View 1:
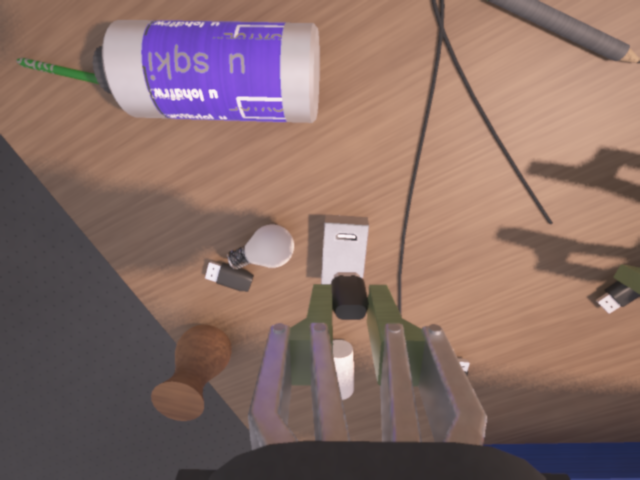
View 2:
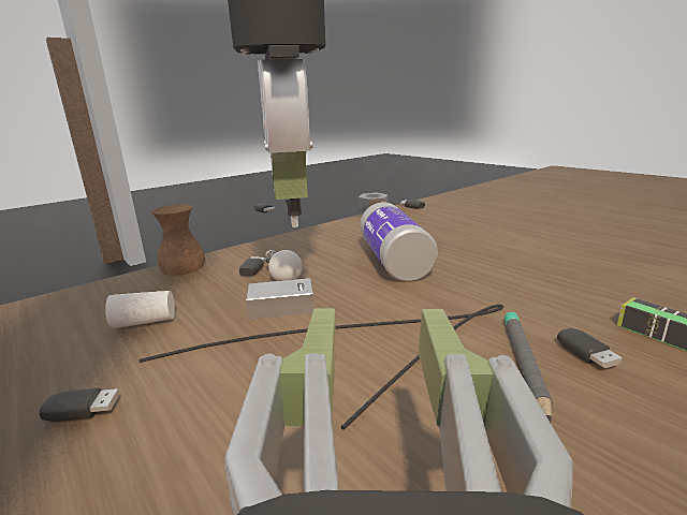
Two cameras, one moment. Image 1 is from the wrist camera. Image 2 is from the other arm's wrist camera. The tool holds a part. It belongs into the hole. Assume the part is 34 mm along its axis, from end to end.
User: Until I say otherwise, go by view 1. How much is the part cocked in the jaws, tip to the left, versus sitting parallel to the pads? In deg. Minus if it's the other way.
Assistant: 0
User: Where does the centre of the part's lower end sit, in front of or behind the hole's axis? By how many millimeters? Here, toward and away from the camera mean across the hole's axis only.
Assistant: 0.8 mm behind
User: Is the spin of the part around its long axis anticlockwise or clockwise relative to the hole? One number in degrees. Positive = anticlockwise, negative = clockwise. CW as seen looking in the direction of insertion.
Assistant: 3
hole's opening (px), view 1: (346, 236)
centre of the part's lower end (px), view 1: (346, 275)
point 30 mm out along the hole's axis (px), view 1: (346, 257)
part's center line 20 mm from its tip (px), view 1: (348, 295)
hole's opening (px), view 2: (300, 286)
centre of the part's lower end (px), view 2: (294, 224)
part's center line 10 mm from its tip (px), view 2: (293, 211)
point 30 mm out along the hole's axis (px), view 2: (298, 250)
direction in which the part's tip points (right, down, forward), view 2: [0.02, 0.92, 0.40]
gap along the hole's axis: 50.7 mm
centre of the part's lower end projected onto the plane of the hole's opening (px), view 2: (299, 286)
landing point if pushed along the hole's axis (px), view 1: (346, 237)
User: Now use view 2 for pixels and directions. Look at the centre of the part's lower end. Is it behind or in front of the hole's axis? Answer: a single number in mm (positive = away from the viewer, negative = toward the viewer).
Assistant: 0.2
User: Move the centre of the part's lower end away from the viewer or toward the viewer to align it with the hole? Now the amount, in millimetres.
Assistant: 0.2 mm toward
